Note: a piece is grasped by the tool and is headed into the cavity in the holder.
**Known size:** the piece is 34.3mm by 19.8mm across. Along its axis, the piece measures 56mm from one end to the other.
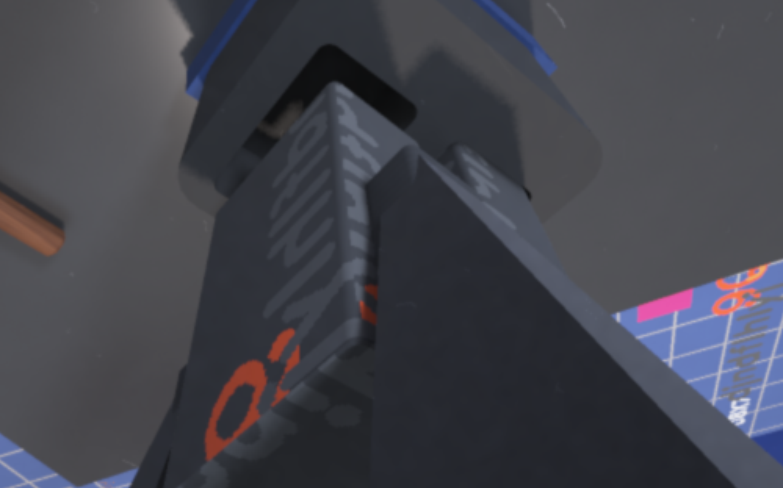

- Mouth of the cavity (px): (312, 150)
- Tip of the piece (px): (313, 182)
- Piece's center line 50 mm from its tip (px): (319, 417)
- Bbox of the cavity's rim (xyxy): [208, 37, 423, 241]
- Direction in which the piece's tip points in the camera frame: [-0.02, -0.59, 0.80]
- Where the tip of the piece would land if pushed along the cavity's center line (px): (313, 162)
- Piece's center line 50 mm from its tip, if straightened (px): (319, 417)
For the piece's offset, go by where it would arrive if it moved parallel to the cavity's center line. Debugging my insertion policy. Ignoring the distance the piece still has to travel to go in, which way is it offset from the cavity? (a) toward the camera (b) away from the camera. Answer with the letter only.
b
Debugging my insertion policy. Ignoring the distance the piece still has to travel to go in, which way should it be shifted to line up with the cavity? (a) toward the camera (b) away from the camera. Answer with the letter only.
a
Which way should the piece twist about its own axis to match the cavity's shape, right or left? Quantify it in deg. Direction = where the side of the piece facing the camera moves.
Left, 1.4 degrees
